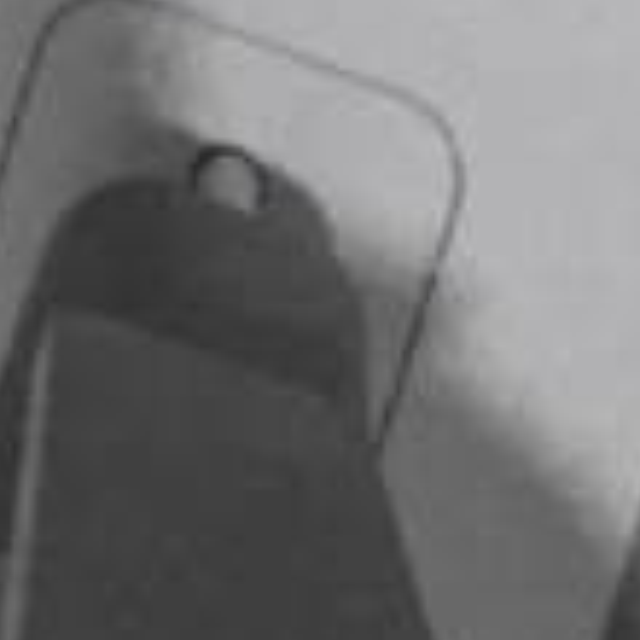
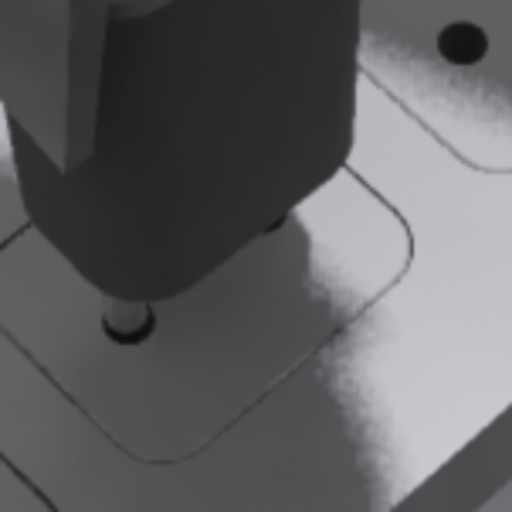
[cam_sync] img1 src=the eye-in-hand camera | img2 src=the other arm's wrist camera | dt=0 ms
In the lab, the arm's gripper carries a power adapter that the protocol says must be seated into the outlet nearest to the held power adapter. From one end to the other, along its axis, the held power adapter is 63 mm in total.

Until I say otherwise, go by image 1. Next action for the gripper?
Roll the power adapter 2° counterclockwise, as seen from its tail end. Then guide it straight in.
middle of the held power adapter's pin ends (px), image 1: [183, 307]
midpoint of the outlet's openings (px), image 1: [185, 309]
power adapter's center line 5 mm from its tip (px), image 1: [176, 340]
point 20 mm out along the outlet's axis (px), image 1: [156, 453]
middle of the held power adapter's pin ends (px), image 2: [195, 262]
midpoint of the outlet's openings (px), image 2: [195, 265]
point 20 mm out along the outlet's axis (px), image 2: [188, 157]
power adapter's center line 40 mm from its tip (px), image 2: [178, 25]
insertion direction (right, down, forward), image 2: [0.00, 0.31, 0.95]
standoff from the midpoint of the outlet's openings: 0 mm
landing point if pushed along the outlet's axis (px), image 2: [195, 263]
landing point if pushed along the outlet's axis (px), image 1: [183, 306]

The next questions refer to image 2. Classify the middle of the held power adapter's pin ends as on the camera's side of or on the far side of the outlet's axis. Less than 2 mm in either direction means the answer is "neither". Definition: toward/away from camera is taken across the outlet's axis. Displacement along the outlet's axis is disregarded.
neither
